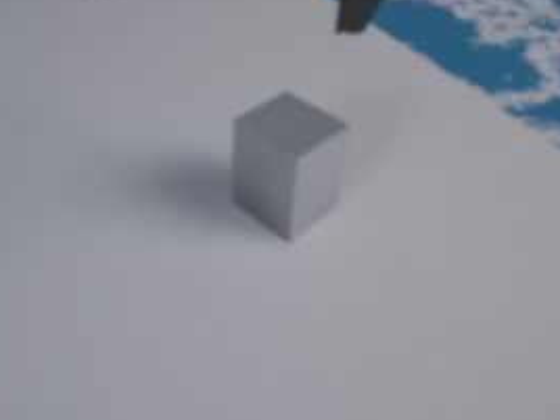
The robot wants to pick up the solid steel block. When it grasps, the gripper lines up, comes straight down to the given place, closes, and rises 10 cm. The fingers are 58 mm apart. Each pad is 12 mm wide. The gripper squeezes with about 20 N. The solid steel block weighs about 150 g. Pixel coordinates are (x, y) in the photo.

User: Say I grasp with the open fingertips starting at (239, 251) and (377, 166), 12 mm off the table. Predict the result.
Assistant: It's held firmly, and lifts cleanly.
